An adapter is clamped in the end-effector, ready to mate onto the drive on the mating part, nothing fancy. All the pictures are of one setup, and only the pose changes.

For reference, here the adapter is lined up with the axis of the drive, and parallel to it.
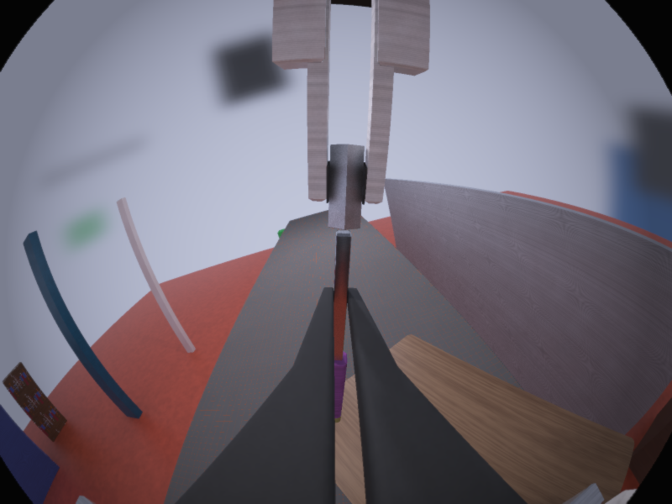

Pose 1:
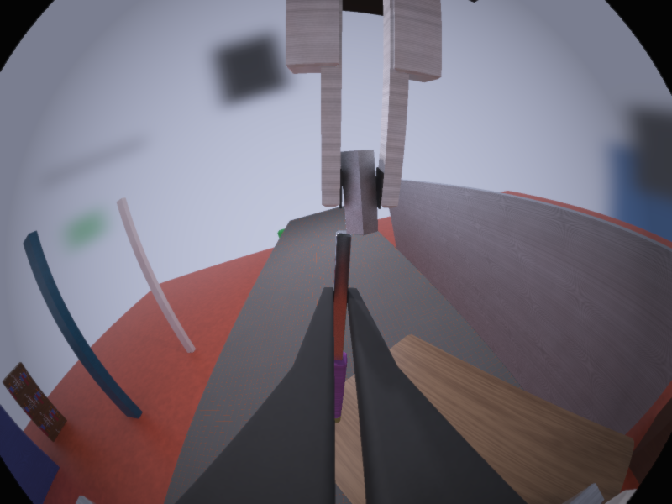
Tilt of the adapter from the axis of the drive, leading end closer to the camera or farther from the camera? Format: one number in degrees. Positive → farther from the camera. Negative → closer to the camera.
3.0
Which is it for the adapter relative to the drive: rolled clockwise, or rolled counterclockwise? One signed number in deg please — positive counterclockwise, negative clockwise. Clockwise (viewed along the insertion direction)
0.1
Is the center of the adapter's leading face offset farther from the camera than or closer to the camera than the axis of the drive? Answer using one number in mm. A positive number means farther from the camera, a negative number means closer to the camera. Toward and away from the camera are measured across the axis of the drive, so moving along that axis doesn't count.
0.9
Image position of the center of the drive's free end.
[343, 231]
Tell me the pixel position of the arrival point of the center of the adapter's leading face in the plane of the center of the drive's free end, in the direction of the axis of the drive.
[361, 232]
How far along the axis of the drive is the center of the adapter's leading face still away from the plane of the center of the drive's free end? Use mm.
1.0 mm

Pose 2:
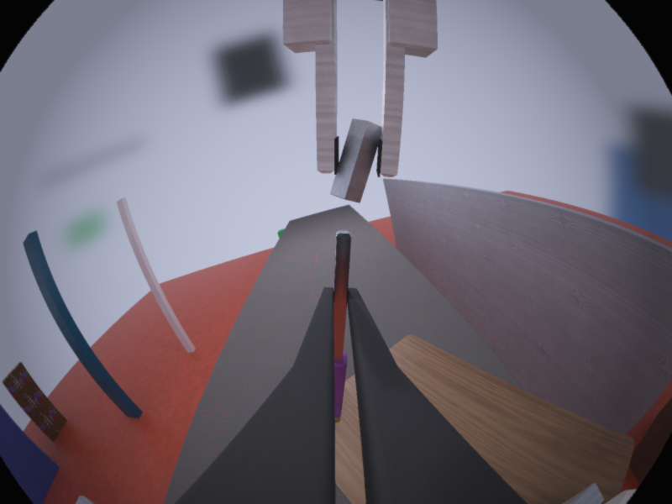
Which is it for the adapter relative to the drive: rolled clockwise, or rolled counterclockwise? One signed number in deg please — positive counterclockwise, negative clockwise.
-4.9
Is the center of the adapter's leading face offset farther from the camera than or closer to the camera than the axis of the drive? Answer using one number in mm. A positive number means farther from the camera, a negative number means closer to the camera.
4.4
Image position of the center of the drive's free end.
[343, 231]
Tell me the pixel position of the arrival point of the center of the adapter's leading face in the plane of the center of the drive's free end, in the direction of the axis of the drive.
[344, 229]
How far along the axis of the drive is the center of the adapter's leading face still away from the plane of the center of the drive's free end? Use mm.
13.5 mm

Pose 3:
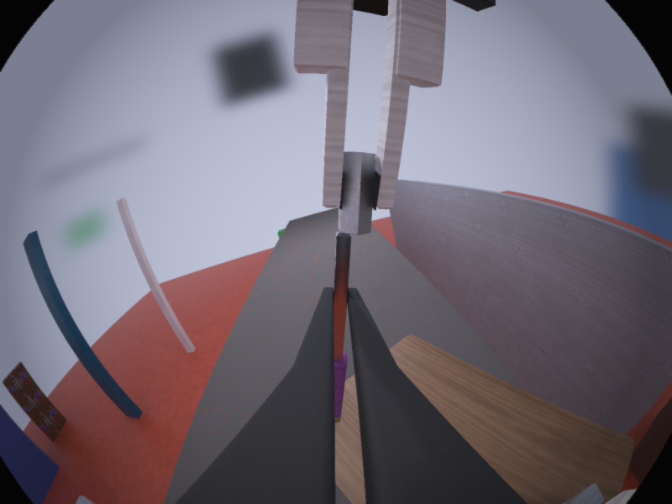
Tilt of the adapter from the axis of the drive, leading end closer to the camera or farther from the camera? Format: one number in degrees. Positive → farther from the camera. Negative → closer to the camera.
0.0
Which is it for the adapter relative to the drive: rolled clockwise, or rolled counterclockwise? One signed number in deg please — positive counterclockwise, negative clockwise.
7.4
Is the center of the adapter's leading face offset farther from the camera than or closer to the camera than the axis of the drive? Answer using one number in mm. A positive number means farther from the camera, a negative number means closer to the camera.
2.4
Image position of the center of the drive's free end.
[343, 231]
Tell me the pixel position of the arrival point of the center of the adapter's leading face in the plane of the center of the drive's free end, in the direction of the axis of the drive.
[353, 231]
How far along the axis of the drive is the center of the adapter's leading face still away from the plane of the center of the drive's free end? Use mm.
0.1 mm

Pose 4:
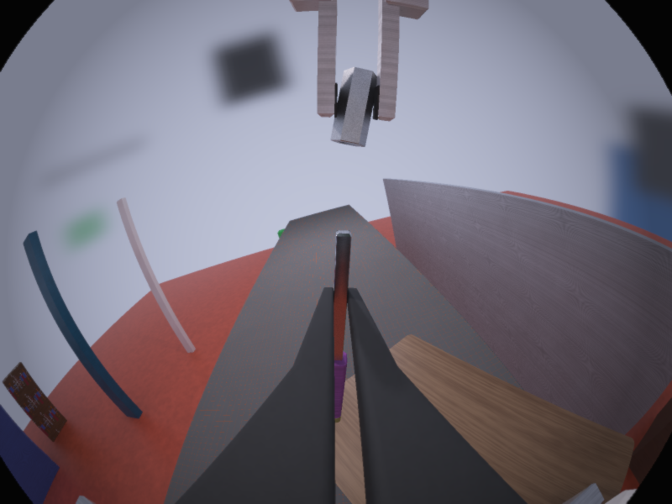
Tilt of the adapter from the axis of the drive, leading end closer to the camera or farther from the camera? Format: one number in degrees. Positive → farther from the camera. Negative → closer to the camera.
0.1
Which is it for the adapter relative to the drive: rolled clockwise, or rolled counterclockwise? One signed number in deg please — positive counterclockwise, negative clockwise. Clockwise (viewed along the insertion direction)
-26.0
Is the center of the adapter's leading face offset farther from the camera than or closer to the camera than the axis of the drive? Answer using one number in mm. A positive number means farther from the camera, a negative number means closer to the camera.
6.2
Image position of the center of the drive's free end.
[343, 231]
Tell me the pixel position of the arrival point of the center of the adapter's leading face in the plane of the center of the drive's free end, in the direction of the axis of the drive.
[344, 228]
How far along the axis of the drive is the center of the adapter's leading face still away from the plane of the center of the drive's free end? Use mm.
36.3 mm

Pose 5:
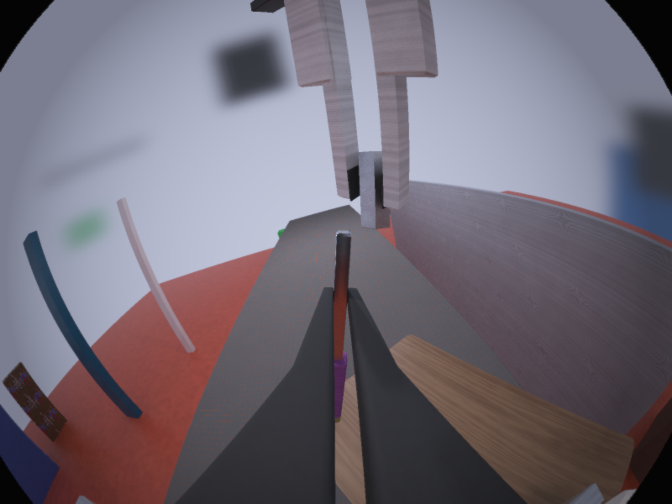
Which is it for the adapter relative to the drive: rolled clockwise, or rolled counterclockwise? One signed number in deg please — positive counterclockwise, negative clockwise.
-9.4
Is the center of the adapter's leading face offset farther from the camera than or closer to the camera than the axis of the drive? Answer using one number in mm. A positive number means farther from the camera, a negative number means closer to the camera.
9.6
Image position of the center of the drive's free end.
[343, 231]
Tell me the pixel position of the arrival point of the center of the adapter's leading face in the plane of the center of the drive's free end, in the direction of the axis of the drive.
[375, 228]
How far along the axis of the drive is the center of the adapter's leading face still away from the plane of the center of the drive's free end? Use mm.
1.5 mm

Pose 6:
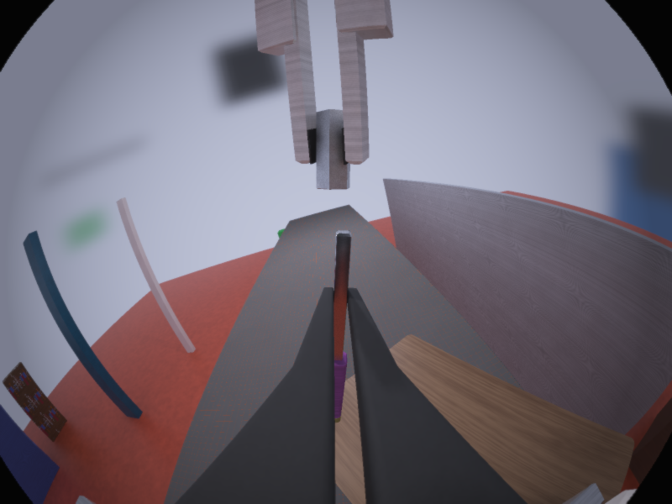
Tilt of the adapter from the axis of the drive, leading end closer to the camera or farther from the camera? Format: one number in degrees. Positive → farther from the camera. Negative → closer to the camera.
-0.7
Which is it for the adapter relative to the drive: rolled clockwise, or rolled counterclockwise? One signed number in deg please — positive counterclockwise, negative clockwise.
-11.3
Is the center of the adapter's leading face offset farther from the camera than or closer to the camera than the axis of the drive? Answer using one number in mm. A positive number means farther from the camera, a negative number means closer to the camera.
5.7
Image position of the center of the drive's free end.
[343, 231]
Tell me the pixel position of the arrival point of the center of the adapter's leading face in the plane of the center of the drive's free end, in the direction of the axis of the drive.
[332, 228]
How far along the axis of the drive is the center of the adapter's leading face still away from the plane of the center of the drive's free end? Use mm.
17.2 mm

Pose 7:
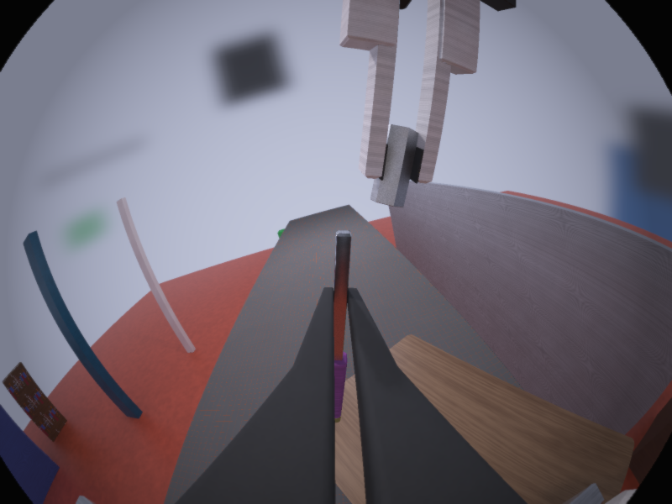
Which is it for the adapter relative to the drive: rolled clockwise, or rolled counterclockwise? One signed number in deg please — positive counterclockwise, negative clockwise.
10.8
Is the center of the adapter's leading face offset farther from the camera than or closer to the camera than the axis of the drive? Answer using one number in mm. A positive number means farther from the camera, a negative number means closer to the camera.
6.0
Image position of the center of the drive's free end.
[343, 231]
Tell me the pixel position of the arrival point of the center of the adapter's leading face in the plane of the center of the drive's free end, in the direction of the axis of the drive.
[384, 231]
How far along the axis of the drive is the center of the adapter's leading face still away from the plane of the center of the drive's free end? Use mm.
12.3 mm
